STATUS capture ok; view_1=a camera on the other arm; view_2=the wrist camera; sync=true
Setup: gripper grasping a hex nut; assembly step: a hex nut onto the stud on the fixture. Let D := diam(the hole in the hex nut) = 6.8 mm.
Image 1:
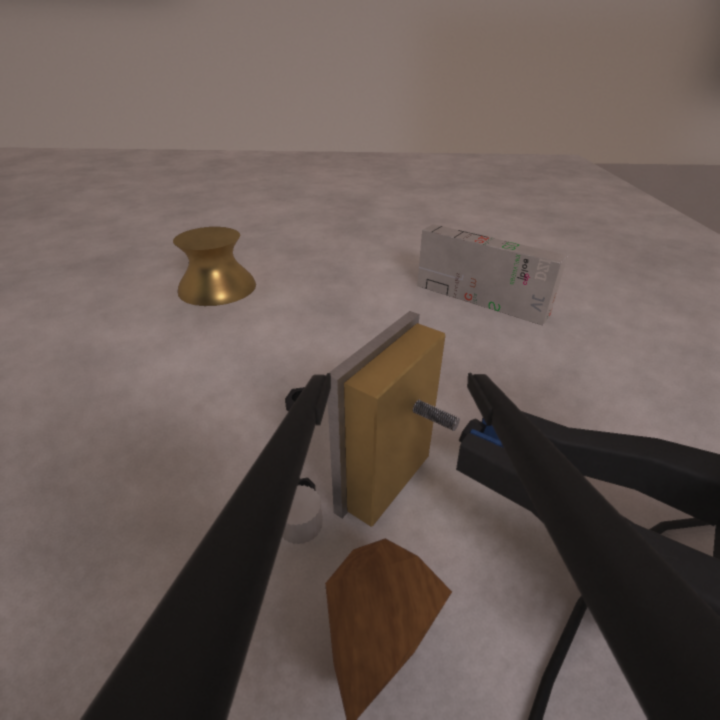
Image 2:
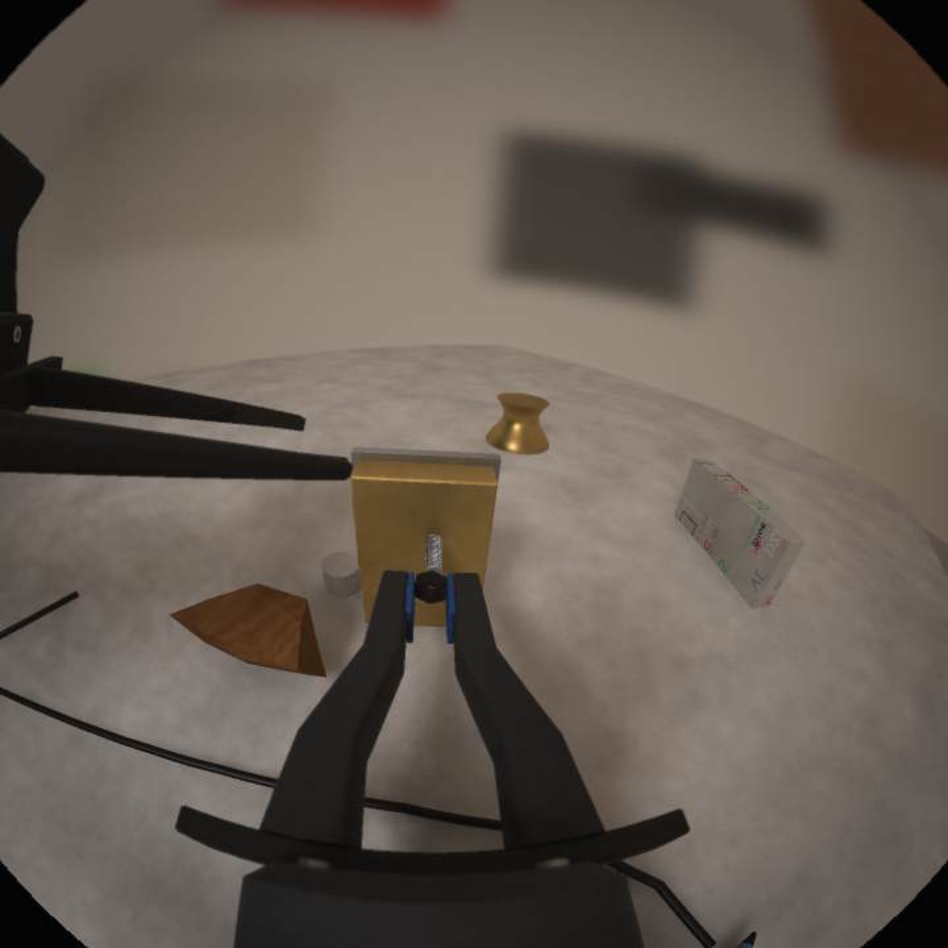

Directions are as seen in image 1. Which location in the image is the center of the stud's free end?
[456, 424]
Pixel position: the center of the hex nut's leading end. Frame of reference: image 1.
[466, 429]
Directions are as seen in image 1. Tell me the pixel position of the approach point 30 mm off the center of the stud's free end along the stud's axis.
[533, 460]
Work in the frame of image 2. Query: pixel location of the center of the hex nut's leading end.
[432, 581]
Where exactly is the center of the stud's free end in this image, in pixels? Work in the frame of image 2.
[433, 573]
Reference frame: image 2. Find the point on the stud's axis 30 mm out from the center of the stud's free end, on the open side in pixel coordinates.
[433, 646]
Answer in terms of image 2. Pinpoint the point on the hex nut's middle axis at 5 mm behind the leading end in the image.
[430, 593]
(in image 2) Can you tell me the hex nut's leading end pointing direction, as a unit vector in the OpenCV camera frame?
[0.04, -0.55, 0.83]
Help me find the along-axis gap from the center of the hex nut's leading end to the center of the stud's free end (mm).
4
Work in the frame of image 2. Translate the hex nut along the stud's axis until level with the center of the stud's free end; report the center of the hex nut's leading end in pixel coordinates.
[432, 571]
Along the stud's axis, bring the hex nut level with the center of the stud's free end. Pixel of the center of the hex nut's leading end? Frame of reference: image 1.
[456, 424]
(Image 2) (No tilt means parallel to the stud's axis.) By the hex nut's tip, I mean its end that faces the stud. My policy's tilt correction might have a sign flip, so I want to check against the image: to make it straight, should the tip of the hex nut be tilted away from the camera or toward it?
The tip should be tilted away from the camera.
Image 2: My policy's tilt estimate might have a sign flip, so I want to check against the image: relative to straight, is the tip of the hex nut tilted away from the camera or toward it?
The tip is tilted toward the camera.
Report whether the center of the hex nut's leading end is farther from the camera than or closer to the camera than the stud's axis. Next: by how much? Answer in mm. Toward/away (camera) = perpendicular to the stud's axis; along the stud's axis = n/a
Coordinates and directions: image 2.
1 mm closer
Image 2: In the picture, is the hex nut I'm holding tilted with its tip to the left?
No
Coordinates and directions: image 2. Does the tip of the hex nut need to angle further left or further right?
Further left
